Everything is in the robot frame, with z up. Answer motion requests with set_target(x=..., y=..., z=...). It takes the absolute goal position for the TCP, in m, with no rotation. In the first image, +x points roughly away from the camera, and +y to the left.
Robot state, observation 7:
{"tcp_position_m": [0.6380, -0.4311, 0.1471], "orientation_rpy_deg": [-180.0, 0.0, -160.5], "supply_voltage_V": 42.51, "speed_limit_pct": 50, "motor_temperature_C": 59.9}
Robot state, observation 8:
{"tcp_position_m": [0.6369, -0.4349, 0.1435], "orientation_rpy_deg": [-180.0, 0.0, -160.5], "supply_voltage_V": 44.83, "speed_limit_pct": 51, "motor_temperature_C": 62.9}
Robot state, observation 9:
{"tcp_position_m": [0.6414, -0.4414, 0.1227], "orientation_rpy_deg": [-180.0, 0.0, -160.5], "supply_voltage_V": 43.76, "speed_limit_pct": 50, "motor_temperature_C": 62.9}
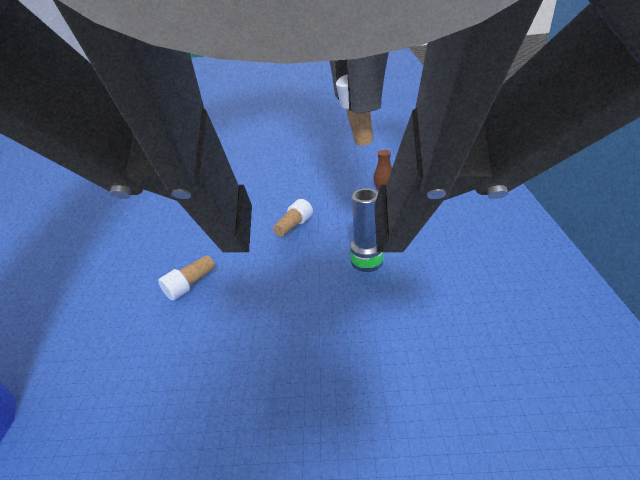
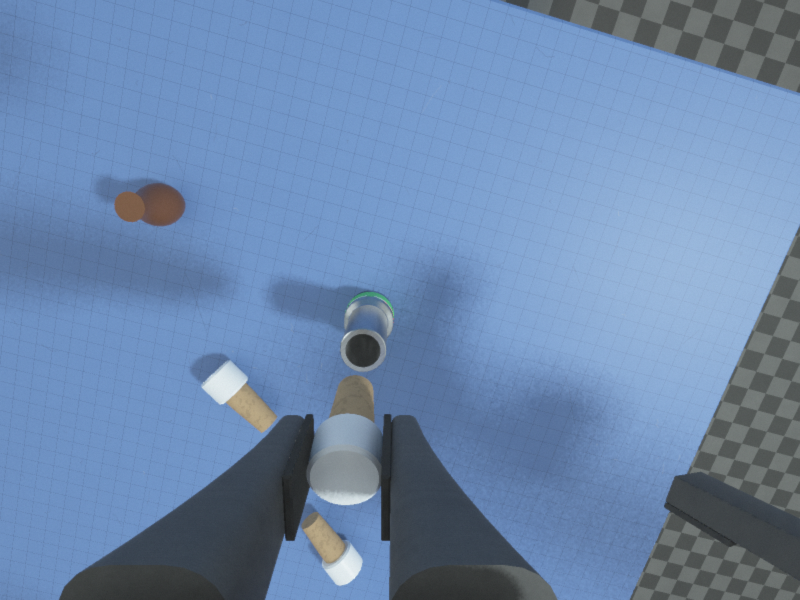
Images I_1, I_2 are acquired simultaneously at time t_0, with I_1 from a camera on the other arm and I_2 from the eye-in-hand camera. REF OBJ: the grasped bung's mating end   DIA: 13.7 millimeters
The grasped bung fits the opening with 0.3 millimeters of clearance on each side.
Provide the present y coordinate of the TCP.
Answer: -0.4414

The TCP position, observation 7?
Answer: [0.6380, -0.4311, 0.1471]
